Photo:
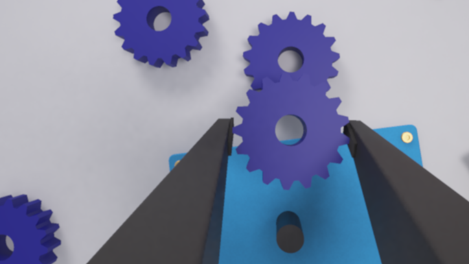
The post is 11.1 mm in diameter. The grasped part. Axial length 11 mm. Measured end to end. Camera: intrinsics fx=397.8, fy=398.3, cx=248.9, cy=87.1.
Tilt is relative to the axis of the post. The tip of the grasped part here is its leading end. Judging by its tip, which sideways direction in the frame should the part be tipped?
Right
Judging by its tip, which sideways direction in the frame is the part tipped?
Left
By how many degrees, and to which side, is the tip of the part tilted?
3° to the left
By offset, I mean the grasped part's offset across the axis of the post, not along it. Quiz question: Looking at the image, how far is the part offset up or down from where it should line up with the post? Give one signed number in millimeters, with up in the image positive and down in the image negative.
+43 mm
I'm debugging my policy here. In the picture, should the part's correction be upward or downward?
Downward
